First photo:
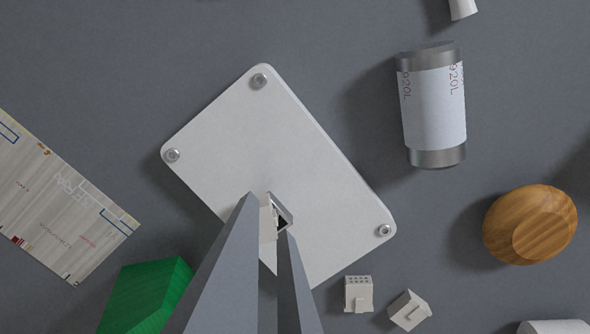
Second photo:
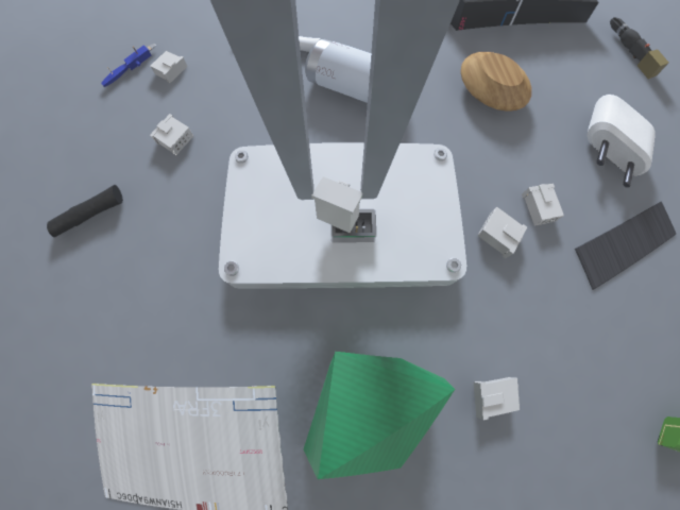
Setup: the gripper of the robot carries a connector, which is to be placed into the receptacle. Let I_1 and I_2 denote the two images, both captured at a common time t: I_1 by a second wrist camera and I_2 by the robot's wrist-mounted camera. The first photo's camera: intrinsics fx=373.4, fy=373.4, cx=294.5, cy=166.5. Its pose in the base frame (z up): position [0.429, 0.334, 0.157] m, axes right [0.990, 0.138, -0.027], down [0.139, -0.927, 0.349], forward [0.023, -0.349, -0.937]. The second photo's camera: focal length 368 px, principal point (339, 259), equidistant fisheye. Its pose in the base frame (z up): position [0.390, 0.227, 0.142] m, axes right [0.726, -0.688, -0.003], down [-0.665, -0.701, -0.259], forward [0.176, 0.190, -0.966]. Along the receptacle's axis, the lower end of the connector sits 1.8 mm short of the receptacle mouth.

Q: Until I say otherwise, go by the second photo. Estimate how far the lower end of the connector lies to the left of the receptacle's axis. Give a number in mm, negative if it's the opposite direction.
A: 5.8
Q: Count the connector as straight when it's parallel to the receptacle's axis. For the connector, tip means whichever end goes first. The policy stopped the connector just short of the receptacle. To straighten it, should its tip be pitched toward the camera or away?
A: Its tip should be pitched away from the camera.
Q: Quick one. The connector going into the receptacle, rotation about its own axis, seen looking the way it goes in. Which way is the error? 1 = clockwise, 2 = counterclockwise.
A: 1
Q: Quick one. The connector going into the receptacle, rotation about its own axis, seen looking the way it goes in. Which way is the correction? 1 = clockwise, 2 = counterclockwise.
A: 2
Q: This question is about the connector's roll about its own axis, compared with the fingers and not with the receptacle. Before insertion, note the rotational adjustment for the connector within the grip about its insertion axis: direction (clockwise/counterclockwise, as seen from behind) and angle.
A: Counterclockwise, 26.5°
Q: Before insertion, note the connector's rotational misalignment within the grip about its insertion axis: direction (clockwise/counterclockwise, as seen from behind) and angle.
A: Clockwise, 26.5°
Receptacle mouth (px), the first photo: (271, 217)
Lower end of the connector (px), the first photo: (263, 208)
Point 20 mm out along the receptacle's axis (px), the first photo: (266, 243)
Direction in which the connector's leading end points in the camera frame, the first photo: [-0.07, -0.28, 0.96]
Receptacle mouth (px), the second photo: (353, 222)
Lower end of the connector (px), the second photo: (337, 217)
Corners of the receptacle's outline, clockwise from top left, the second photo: (335, 212), (371, 212), (372, 232), (335, 233)
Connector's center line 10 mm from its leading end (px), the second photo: (337, 203)
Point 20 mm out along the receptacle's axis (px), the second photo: (355, 199)
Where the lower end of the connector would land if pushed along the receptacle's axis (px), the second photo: (337, 219)
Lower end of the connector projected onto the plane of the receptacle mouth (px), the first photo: (264, 206)
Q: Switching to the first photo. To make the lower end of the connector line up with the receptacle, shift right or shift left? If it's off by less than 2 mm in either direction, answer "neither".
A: Right
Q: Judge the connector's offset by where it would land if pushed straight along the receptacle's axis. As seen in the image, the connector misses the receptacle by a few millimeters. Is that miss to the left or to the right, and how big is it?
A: To the left, 3.7 mm
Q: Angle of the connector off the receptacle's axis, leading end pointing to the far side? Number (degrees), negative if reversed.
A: 5.2
